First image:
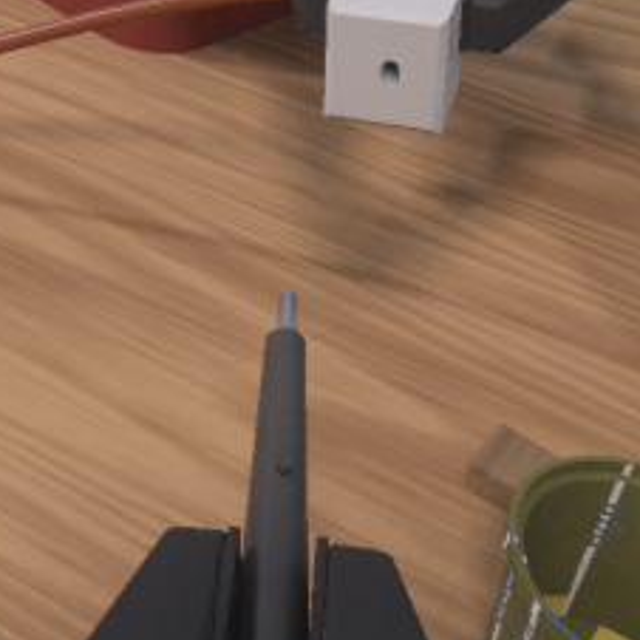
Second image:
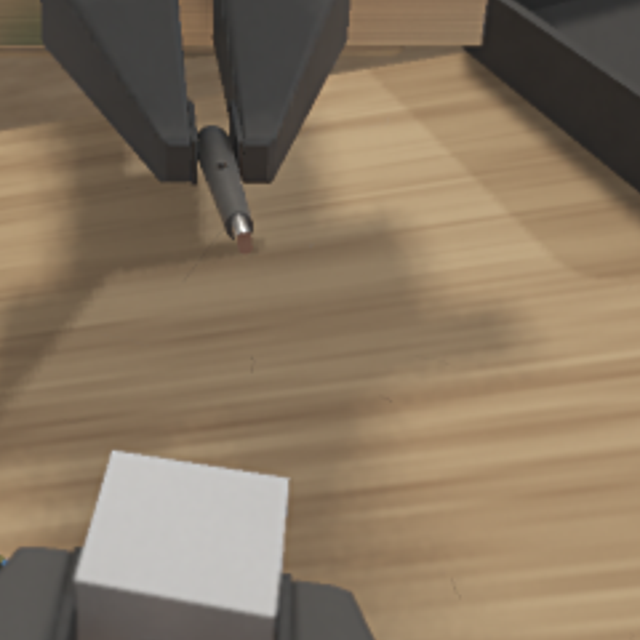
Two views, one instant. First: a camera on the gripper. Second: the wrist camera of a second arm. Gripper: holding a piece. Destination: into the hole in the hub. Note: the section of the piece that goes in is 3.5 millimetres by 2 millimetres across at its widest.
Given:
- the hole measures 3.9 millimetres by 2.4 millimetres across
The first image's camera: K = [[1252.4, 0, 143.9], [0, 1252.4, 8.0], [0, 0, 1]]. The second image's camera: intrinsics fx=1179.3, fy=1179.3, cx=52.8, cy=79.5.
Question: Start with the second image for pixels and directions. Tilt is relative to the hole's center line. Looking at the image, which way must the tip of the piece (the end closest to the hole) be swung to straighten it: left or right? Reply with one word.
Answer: left

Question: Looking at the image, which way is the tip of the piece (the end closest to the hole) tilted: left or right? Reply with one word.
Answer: right

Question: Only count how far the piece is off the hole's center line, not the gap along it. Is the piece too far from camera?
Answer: Yes

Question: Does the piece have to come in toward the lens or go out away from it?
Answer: in

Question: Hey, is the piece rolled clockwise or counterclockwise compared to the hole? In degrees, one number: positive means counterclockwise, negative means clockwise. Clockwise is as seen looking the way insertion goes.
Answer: -10

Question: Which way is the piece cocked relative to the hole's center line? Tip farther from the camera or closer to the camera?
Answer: closer

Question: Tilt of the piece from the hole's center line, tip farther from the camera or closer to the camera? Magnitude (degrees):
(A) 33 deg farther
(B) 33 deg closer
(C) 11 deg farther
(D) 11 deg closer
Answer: D
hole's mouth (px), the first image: [390, 73]
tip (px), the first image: [287, 302]
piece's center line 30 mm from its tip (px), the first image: [273, 581]
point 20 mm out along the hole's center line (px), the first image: [356, 145]
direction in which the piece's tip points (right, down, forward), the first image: [0.13, -0.55, 0.82]
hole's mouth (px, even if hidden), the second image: [188, 525]
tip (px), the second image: [244, 242]
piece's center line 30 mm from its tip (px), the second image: [218, 163]
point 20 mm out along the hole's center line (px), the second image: [215, 387]
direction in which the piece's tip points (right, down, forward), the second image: [-0.02, 0.28, -0.96]
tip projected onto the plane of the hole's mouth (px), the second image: [188, 532]
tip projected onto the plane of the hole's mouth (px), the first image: [389, 79]
